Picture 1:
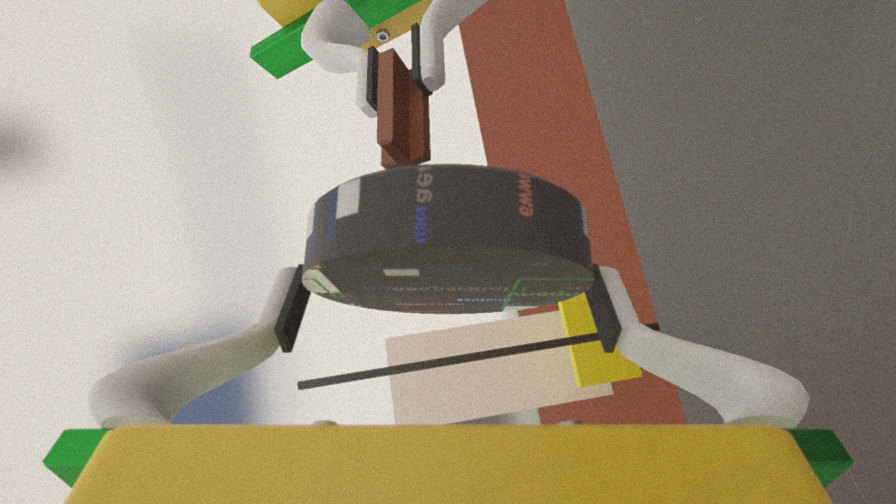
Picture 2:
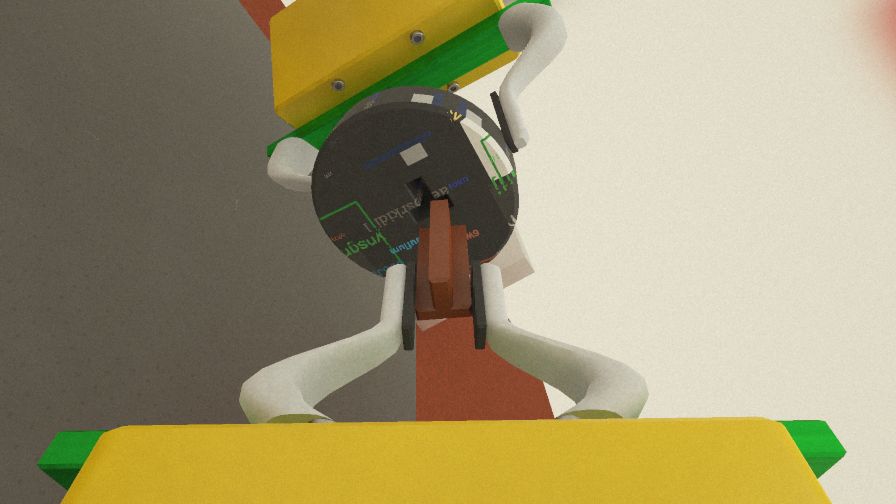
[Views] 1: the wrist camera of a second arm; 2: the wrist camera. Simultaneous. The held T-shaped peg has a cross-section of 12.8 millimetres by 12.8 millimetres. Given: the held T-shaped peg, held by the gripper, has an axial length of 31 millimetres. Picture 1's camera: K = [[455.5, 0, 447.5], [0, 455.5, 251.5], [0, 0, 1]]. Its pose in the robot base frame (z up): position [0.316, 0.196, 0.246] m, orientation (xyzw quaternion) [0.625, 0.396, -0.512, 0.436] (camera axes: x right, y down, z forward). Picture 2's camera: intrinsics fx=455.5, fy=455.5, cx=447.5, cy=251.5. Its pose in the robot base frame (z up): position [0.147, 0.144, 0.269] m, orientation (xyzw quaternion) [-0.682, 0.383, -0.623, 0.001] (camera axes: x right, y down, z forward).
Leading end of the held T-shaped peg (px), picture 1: x=397, y=156
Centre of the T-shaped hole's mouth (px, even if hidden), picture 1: x=429, y=224
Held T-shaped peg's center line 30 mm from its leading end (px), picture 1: x=397, y=67
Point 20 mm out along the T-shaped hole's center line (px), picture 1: x=430, y=151
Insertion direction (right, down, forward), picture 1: [0.00, 0.95, -0.31]
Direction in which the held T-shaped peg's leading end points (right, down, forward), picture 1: [0.04, 0.92, -0.40]
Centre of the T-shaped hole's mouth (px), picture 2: x=424, y=198
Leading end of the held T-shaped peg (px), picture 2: x=441, y=218
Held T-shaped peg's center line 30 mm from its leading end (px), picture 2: x=442, y=298
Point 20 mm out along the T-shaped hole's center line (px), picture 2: x=416, y=234
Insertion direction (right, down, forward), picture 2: [0.07, -0.59, 0.80]
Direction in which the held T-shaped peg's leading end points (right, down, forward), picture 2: [-0.01, -0.64, 0.76]
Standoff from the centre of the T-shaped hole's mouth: 18.3 mm
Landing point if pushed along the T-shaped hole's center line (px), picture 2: x=446, y=186
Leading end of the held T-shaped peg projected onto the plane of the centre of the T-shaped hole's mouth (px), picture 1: x=394, y=223
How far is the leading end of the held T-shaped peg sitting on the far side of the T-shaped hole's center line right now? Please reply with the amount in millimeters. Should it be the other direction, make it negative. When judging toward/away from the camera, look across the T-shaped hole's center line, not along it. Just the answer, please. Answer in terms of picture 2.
-5.7
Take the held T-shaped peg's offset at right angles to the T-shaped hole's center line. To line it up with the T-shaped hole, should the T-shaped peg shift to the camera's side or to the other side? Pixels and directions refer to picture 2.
the other side
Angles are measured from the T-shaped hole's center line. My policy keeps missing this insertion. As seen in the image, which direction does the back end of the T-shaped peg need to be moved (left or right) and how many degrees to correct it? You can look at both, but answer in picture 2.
Left, 5.4 degrees
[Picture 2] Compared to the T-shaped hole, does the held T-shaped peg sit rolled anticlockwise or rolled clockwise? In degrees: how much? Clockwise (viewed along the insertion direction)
Clockwise, 23.8°
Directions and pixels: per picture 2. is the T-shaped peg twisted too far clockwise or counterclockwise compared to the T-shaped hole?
clockwise
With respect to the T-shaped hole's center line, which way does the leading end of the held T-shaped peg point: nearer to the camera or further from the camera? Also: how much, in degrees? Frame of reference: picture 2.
Nearer, 2.8°
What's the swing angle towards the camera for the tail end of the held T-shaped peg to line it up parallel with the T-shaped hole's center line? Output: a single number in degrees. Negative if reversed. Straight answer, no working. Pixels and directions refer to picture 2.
2.8
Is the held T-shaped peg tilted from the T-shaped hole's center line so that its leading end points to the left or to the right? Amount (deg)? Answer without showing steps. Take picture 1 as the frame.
Right, 1.9°
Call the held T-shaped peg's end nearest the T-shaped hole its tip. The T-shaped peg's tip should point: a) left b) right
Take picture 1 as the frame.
a
